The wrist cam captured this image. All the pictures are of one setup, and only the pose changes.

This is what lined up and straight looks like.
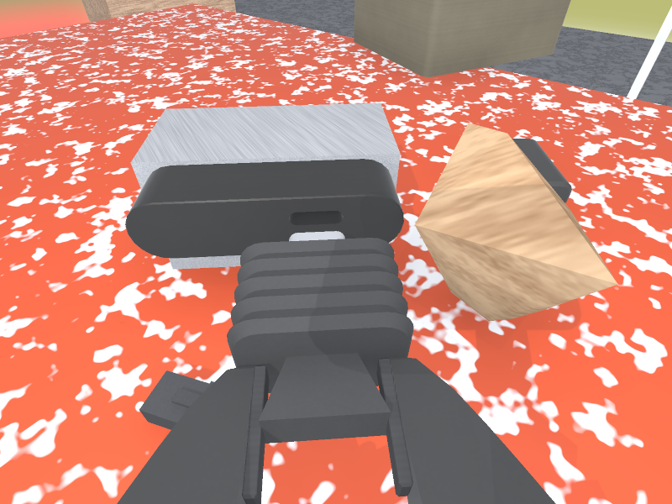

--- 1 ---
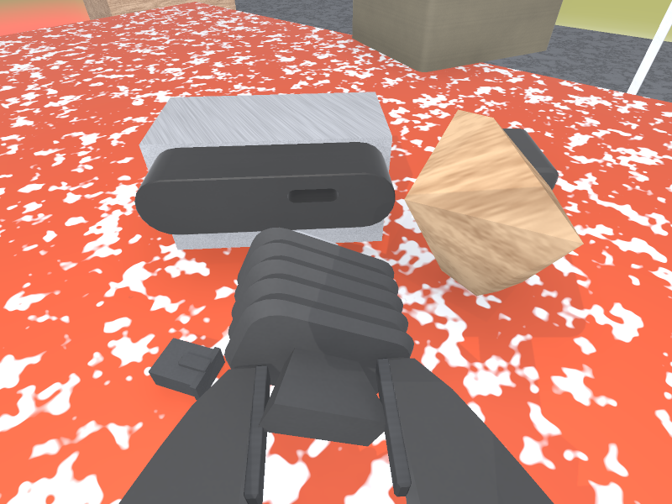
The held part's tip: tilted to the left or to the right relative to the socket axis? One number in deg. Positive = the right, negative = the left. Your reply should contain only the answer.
-1

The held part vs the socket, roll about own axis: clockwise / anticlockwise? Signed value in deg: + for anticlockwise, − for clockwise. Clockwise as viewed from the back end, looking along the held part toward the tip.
-26

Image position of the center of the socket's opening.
x=313, y=195

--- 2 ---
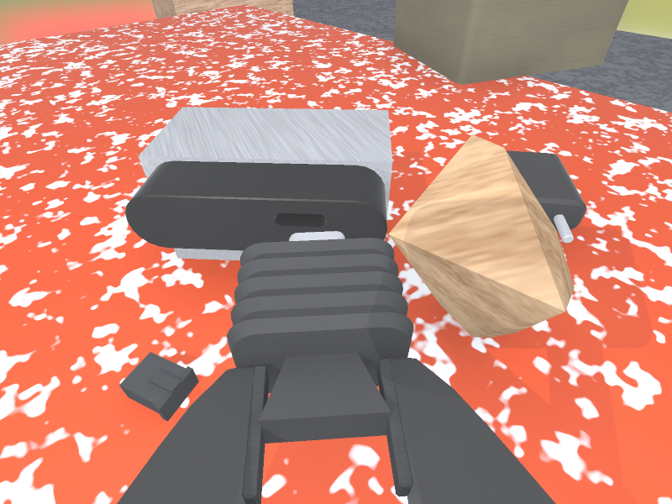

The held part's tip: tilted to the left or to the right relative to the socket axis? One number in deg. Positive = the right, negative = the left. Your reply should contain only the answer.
-7

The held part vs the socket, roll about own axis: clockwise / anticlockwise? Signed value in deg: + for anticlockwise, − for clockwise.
0

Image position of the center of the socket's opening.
x=300, y=220

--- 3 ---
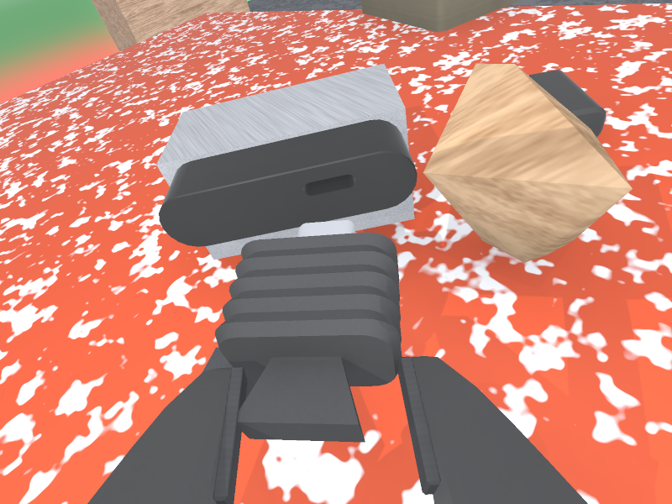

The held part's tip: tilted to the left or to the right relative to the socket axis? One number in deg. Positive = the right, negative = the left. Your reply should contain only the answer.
9

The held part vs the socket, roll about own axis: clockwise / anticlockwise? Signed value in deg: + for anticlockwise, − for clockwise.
-2

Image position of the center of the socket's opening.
x=329, y=185

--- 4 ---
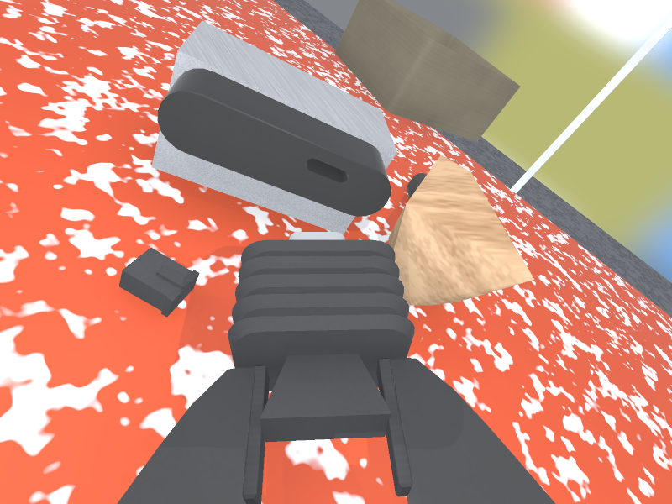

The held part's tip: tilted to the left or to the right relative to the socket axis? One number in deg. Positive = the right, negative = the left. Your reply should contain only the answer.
0

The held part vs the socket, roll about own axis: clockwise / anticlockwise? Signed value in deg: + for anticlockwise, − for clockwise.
24

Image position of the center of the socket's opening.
x=327, y=170

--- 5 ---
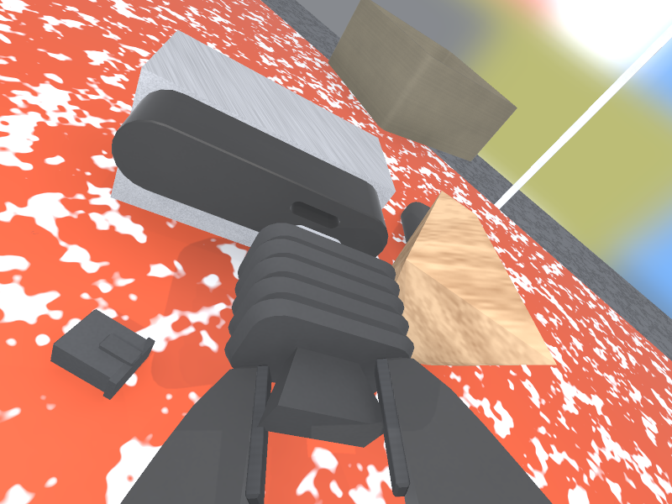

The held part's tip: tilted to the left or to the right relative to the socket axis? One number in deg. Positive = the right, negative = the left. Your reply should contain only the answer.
0

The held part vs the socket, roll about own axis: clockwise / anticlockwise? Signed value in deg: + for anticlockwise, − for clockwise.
0

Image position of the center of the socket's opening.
x=315, y=215
